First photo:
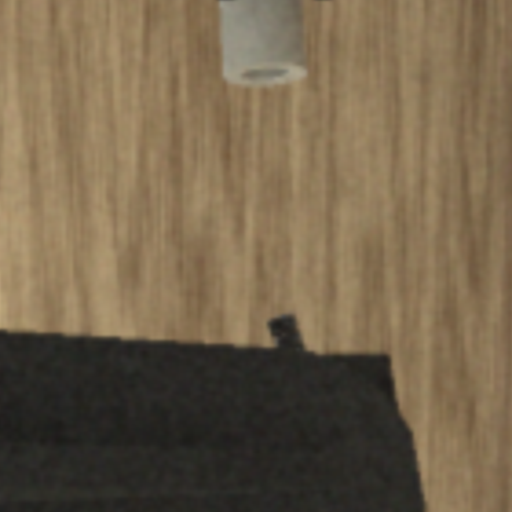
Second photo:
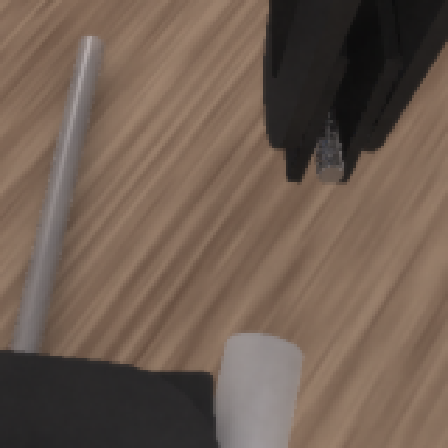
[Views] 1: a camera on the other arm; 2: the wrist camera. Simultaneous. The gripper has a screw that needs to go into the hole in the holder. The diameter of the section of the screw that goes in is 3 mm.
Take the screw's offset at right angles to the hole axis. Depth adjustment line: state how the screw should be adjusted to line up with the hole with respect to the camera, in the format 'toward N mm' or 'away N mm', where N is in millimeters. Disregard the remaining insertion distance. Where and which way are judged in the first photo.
toward 4 mm
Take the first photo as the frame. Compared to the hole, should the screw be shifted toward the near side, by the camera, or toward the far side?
Toward the near side, 4 mm.
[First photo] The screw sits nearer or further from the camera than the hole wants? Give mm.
Further, 4 mm.
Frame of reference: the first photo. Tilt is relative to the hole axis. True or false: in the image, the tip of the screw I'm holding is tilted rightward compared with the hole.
False
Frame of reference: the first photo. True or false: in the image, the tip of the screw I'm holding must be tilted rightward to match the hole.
True
